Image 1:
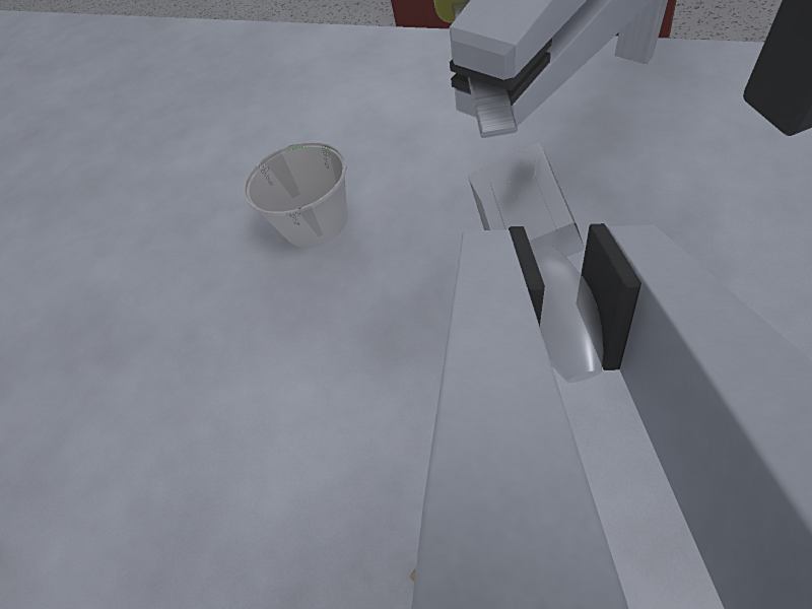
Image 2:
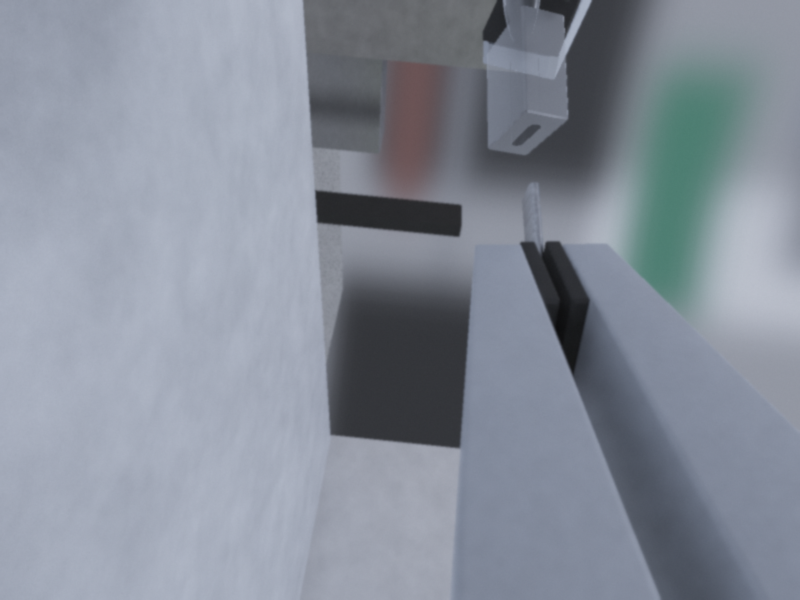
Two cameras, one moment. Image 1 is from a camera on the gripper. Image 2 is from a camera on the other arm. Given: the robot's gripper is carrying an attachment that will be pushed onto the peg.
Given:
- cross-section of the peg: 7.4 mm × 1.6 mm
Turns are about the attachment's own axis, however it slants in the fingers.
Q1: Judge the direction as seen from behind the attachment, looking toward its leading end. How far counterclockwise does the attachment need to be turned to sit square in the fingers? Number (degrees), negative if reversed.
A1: -24
